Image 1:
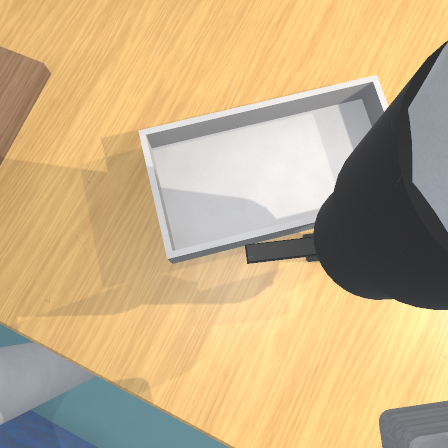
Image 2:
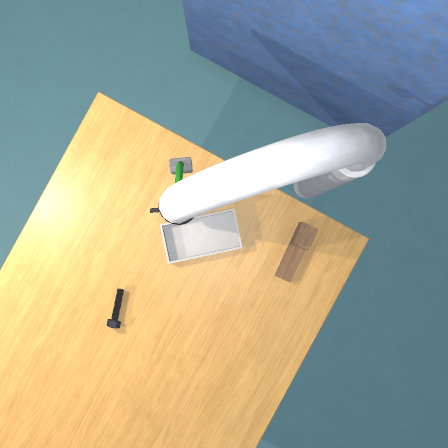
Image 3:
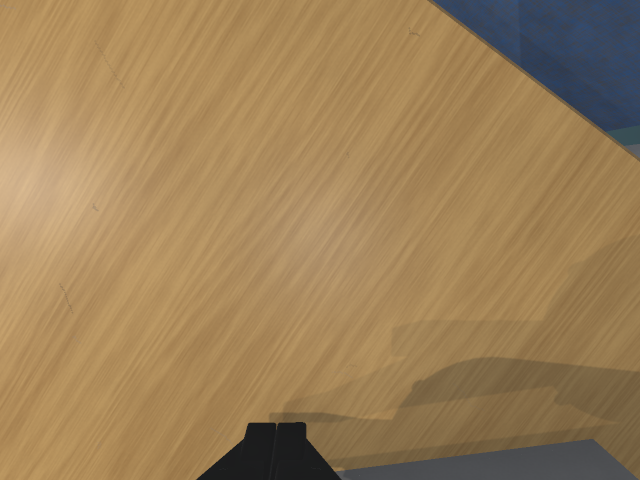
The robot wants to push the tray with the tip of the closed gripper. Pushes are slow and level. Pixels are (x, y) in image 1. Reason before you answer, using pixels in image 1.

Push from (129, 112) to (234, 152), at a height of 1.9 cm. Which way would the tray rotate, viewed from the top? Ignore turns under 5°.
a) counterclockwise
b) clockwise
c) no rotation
Center of mass: (273, 171)
Looking along the push, its line passes 0.2 cm right of the center of mass.
The fingertip meets that side 54° from head-on, so it slides along it, and the force ends up right of the center of mass.
That turns it counterclockwise.
Answer: a
